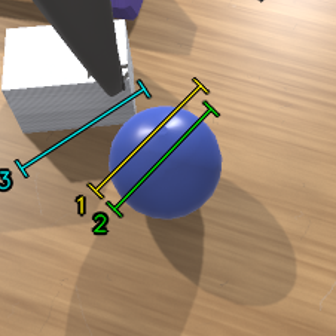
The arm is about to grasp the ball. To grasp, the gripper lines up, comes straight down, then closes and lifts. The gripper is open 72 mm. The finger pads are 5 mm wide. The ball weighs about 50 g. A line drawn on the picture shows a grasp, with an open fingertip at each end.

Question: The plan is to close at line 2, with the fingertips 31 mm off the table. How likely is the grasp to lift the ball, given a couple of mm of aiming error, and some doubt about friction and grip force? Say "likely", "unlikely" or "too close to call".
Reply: likely
